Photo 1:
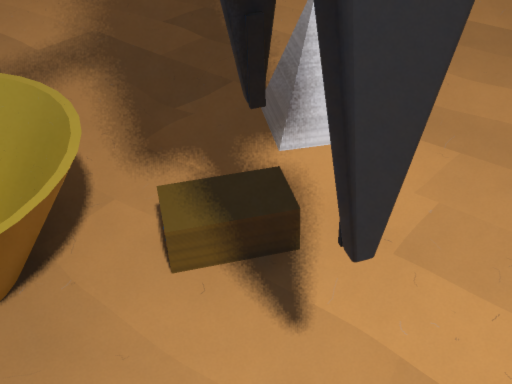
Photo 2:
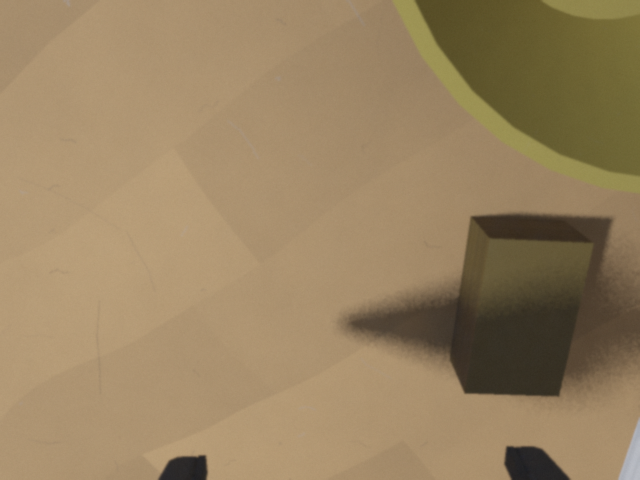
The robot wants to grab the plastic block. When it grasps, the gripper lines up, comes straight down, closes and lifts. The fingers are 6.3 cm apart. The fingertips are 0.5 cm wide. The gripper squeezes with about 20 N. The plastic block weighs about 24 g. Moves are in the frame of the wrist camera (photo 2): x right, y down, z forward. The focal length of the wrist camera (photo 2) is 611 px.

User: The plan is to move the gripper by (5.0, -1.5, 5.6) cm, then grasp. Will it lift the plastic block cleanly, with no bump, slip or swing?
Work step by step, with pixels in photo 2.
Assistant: Open fingertips: (407, 346) and (613, 341)
Their height above the table: 0.8 cm
Way in: clear.
The fingers overlap it by 1.2 cm from their tips.
Width at the pads: 2.7 cm
Once gripped, the pads press on it head-on.
Weight: about 24 g
Center of mass: (514, 306), 1.4 cm horizontally from the middle of where it's gripped
The pads can hold that.
Answer: Yes
